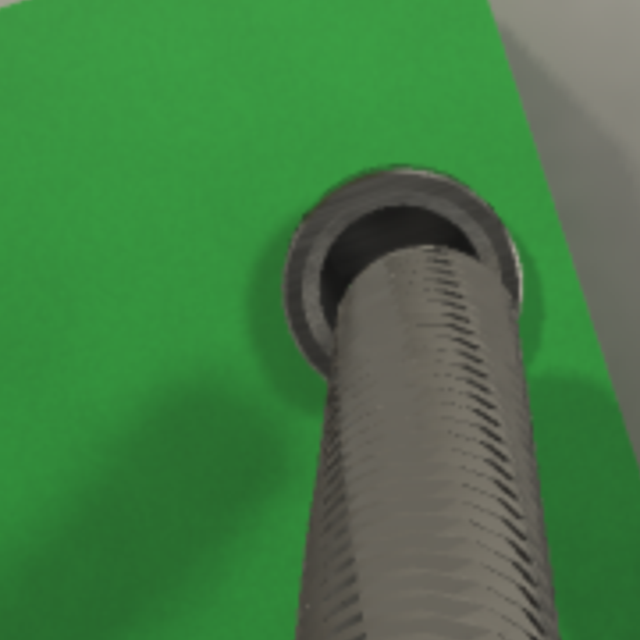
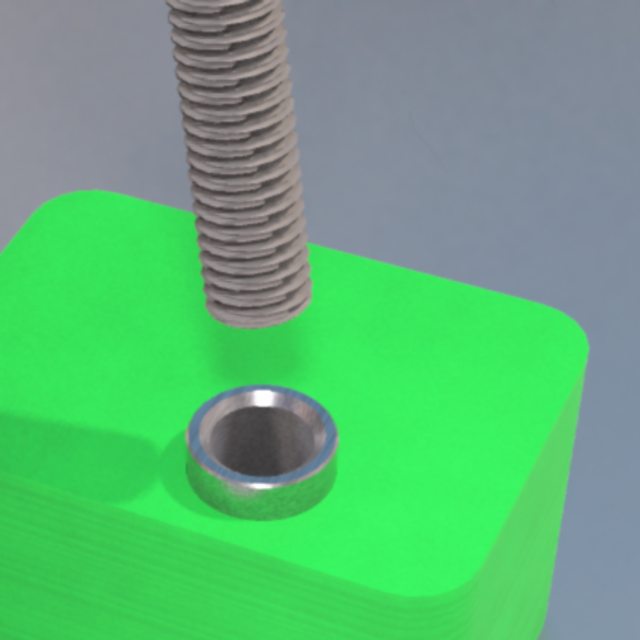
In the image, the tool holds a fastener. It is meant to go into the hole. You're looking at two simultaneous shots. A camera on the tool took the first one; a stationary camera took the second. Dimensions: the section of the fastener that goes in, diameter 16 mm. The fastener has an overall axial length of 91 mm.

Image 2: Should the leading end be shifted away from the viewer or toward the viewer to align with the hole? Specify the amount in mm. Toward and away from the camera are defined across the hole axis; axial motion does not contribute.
Away, 1.0 mm
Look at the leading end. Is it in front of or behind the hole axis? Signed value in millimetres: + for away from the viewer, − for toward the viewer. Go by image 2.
-1.0
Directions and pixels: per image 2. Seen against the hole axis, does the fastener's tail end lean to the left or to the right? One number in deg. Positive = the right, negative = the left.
-7.0
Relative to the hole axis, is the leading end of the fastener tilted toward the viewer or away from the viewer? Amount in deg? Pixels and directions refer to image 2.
Toward, 8.8°
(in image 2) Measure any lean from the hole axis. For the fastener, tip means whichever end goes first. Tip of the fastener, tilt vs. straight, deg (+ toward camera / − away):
8.8°
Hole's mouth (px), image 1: [402, 290]
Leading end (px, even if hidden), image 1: [426, 330]
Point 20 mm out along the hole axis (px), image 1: [408, 319]
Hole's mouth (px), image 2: [262, 433]
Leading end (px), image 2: [259, 302]
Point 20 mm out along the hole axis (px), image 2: [264, 334]
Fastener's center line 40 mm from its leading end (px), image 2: [229, 49]
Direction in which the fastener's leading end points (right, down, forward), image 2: [0.17, 0.80, 0.58]
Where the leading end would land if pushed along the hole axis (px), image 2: [256, 437]
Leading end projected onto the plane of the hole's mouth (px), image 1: [416, 290]
